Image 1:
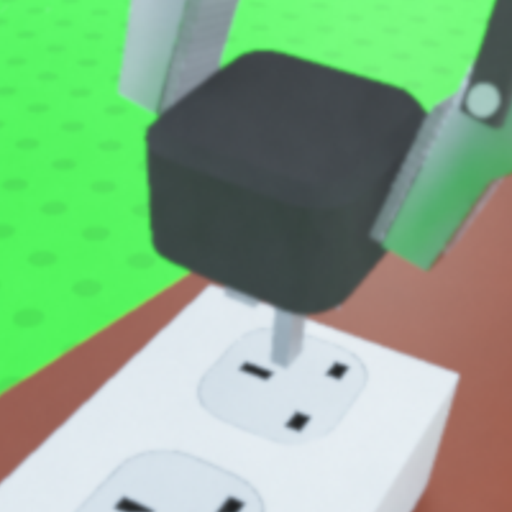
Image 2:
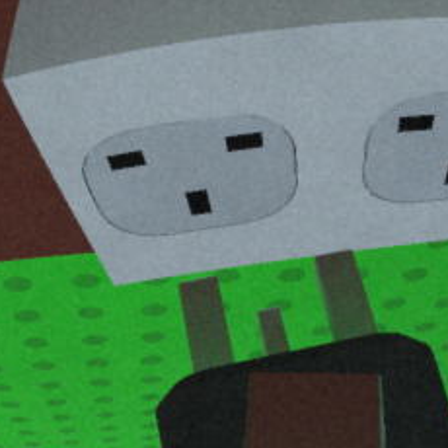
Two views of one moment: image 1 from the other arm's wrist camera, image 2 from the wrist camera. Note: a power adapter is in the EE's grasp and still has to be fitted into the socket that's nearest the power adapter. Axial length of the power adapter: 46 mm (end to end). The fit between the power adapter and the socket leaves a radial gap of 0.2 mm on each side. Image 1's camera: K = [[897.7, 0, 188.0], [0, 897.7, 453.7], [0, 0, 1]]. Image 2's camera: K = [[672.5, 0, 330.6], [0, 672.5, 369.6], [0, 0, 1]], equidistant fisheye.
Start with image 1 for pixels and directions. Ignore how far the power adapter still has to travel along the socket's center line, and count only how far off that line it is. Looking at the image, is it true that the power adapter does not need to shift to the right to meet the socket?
No
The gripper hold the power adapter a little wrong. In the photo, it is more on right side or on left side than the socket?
Left side
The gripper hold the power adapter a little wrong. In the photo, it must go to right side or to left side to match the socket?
Right side
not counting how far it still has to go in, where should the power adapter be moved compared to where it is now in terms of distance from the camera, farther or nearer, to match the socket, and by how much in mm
farther, 11 mm
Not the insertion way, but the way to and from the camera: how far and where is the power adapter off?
11 mm too close to the camera
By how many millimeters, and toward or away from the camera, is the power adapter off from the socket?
11 mm toward the camera.
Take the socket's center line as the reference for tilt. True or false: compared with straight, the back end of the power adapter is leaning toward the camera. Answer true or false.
true
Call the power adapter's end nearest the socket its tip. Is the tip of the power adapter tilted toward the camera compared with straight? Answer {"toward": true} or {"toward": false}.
{"toward": false}
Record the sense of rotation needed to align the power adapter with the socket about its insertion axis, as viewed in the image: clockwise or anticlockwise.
anticlockwise
